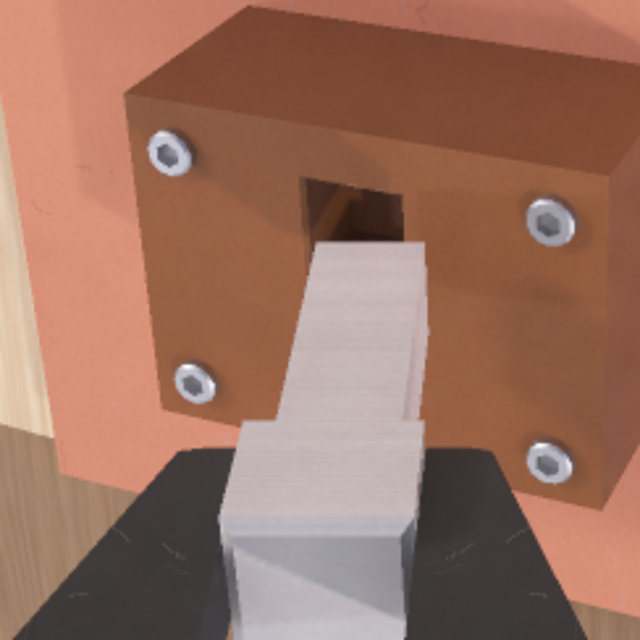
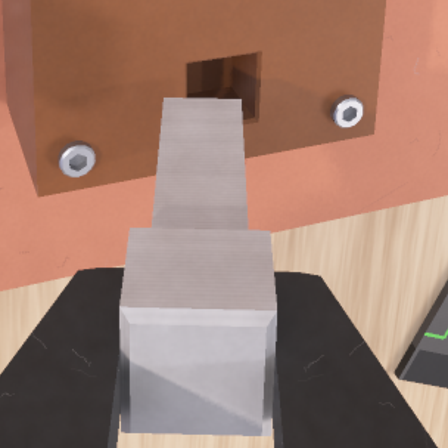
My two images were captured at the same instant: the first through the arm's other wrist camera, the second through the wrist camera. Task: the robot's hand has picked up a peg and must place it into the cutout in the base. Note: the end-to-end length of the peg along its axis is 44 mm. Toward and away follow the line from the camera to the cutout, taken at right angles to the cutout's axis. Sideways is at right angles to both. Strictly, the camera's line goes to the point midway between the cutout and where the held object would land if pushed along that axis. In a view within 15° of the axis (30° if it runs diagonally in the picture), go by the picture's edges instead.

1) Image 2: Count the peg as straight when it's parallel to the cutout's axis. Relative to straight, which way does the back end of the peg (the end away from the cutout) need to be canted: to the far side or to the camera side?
Far side

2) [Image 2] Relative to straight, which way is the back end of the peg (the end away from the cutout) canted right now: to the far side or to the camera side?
Camera side

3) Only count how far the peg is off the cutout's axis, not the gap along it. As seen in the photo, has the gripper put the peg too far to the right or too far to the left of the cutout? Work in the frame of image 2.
It has put it too far to the left.

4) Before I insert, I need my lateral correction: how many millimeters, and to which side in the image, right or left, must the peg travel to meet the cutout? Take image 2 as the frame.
5.5 mm, right

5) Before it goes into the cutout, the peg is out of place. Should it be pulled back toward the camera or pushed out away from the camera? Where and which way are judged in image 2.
Pushed out

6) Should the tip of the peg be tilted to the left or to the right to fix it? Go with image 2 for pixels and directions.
The tip should be tilted to the left.
